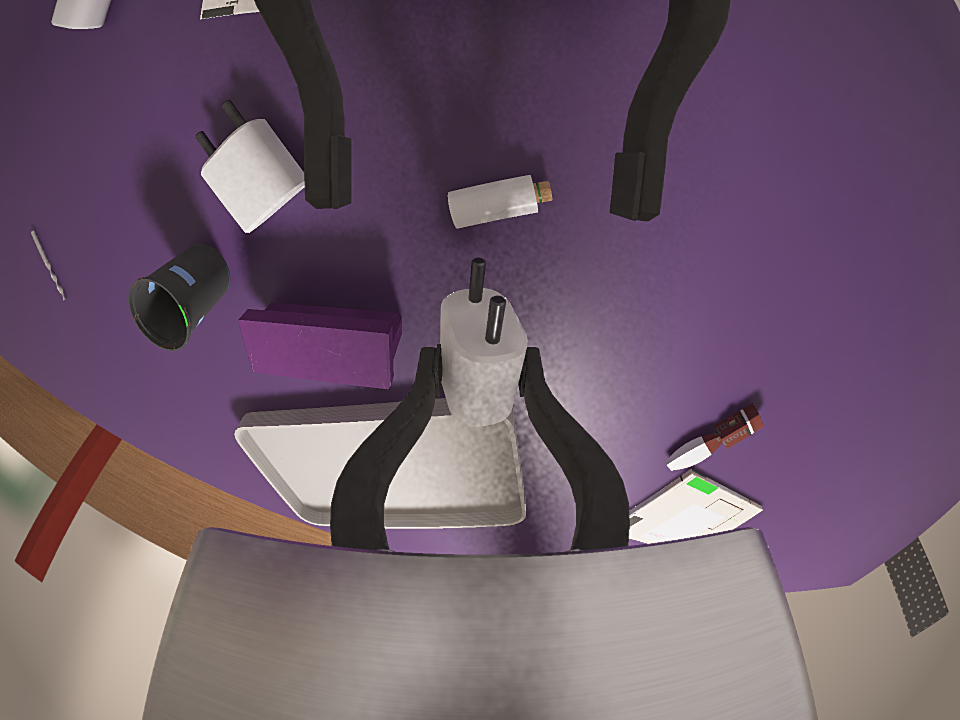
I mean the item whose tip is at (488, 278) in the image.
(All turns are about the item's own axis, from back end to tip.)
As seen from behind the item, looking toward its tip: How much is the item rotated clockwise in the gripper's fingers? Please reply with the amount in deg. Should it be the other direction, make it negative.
15.9

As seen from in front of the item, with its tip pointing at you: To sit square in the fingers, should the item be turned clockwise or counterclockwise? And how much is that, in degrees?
15.9° clockwise

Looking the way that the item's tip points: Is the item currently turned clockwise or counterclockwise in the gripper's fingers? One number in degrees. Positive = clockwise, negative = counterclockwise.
15.9

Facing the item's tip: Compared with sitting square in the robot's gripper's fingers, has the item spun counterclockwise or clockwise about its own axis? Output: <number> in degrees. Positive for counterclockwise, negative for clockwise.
15.9
